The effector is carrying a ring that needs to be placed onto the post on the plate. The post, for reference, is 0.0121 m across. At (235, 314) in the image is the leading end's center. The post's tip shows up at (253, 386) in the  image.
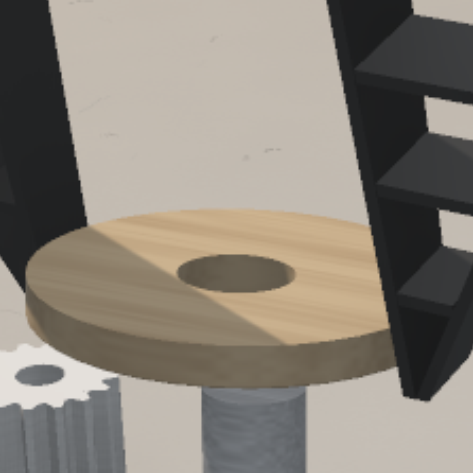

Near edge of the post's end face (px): (254, 404)
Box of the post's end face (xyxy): [201, 368, 306, 404]
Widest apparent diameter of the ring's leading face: 421 px
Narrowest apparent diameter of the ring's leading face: 141 px
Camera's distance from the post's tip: 40.5 cm
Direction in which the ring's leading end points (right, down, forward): [0.01, 0.97, 0.23]
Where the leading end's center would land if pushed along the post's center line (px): (236, 395)

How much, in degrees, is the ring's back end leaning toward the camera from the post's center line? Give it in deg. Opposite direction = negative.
1

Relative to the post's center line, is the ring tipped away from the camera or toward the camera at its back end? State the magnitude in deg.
Toward, 1°

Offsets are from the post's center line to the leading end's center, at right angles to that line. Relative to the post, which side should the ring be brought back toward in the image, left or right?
Right

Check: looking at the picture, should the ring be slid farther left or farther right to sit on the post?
Farther right

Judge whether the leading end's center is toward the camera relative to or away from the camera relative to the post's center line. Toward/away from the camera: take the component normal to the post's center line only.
Toward

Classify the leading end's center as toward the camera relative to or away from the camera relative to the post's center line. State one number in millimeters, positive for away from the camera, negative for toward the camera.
-3.1

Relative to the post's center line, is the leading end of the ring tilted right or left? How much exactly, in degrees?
Left, 1°
